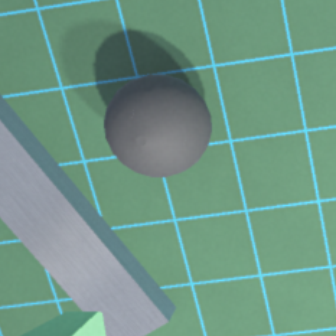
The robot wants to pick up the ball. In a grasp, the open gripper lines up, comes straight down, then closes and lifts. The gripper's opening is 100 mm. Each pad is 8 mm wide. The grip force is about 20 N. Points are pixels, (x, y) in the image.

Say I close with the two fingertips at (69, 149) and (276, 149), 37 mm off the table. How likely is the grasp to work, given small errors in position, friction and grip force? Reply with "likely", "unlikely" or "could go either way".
could go either way
